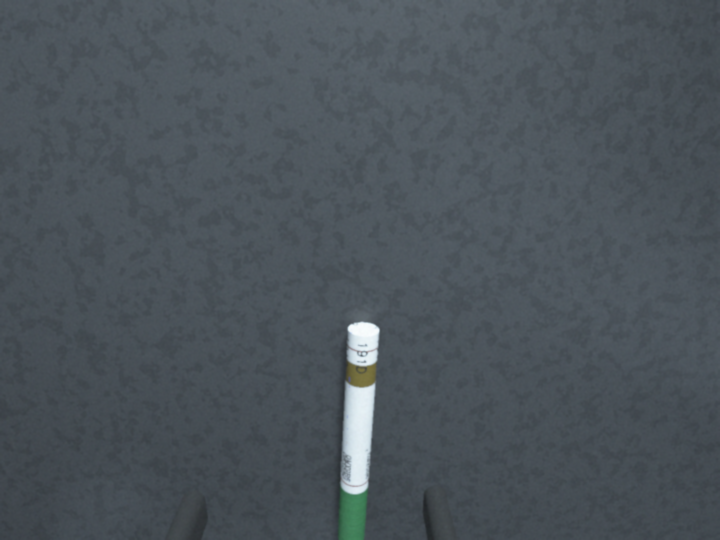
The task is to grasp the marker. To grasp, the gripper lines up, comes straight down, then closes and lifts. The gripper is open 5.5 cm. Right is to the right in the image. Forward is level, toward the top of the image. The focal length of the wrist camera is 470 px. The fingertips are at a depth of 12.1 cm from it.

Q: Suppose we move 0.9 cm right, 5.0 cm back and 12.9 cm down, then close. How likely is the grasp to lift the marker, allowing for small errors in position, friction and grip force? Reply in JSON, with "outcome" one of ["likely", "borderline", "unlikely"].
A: {"outcome": "likely"}
